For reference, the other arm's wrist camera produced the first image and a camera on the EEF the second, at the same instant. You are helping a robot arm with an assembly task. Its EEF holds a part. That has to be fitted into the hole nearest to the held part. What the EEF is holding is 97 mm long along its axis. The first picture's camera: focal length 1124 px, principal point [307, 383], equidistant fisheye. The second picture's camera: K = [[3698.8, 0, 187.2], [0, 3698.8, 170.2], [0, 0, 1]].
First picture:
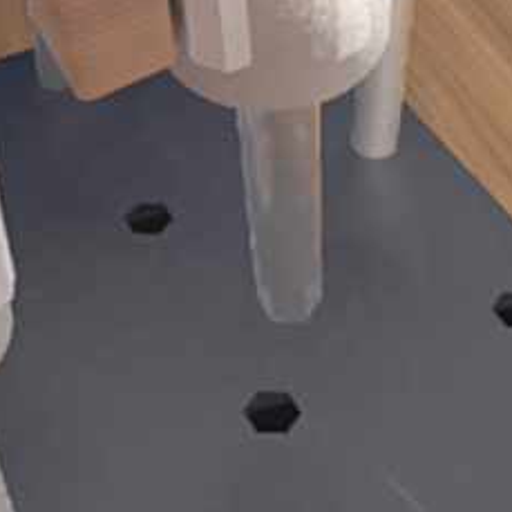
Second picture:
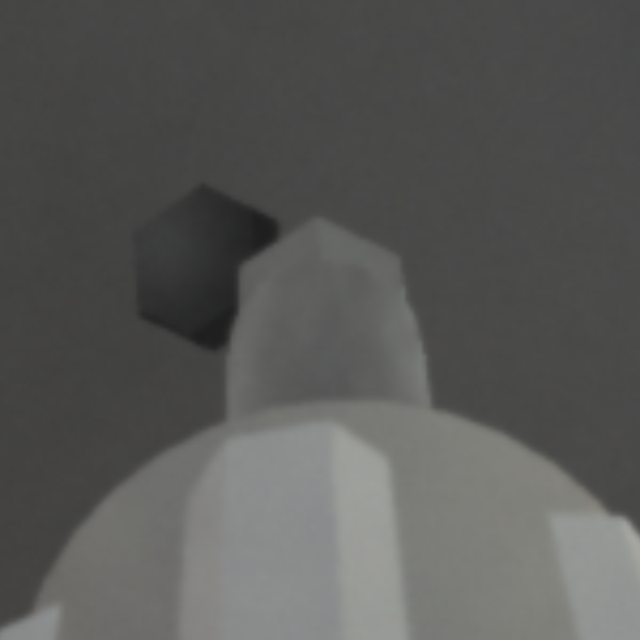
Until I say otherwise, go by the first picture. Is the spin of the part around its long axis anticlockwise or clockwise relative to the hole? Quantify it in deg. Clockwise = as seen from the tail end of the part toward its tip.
0°
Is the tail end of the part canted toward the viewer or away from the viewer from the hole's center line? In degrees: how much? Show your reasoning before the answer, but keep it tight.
If it were straight, the part would be seen about 42° from end-on
It's seen about 29° from end-on
Its tail end leans 42 - 29 = 13° toward the viewer, so its tip points away from the viewer
So: 13° toward
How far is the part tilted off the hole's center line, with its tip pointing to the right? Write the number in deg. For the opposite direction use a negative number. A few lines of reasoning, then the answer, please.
Tip at [289, 299]
50 mm back along its center line: [276, 82]
If it were straight, that would be at [302, 20]
The difference has a component of 23.3 px to the left
At about 8.61 px/mm, that's 23.3 / 8.61 = 2.7 mm
Its tail end leans asin(2.7 / 50) = 3° that way, so its tip points to the right
So: 3
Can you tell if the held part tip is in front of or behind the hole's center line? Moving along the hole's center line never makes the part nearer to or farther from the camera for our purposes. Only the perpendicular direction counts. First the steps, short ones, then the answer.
Tip at [289, 299], hole at [272, 412]
Gap along the axis ≈ 27.1 mm
Pushed straight in, it lands at [285, 406]
Its miss has a component of 6.1 px away from the viewer
Scale that way ≈ 4.78 px/mm
Offset = 6.1 / 4.78 = 1.3 mm
So: Behind
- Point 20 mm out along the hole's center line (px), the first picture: [274, 335]
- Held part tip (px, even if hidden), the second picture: [322, 302]
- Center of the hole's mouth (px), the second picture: [208, 268]
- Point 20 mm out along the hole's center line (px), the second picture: [256, 296]
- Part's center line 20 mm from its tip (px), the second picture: [329, 411]
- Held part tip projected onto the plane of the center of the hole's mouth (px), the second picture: [249, 264]
